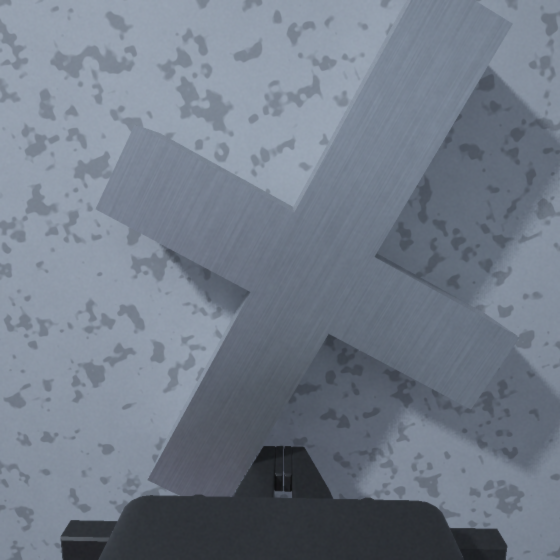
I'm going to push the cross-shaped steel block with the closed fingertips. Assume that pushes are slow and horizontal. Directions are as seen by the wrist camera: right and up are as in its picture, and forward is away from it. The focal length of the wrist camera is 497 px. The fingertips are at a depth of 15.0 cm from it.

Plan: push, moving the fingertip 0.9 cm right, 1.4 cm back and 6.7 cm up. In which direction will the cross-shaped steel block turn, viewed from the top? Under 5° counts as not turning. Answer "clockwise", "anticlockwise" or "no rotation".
no rotation
